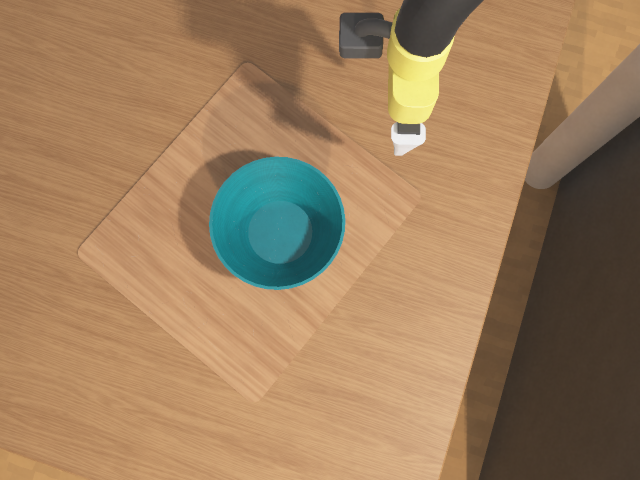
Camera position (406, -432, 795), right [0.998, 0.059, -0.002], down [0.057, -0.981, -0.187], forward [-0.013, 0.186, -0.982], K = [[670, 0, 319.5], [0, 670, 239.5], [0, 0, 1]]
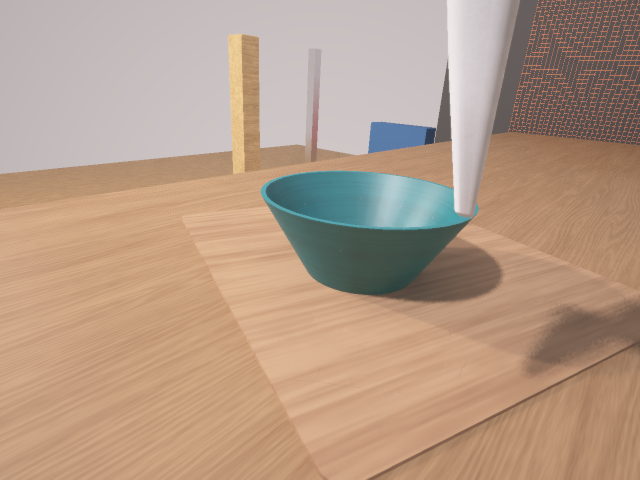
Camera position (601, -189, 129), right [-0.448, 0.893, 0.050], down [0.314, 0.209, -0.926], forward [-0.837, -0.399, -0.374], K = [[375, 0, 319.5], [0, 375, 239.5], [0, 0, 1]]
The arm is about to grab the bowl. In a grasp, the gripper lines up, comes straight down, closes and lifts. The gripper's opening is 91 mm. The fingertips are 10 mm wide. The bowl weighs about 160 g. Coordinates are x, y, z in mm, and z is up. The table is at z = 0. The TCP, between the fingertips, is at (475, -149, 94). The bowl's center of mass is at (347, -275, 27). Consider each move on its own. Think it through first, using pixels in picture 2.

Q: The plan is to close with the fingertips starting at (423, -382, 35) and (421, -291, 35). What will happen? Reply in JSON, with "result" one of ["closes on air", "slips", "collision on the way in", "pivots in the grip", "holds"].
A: Open fingertips: (180, 226) and (295, 254)
Their height above the table: 35 mm
Way in: a finger hits the bowl at (299, 214).
Answer: {"result": "collision on the way in"}

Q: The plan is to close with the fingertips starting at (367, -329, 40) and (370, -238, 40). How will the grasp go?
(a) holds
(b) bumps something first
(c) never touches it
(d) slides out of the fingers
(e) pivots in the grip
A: Open fingertips: (287, 213) and (404, 239)
Their height above the table: 40 mm
Way in: a finger hits the bowl at (278, 203).
Answer: b
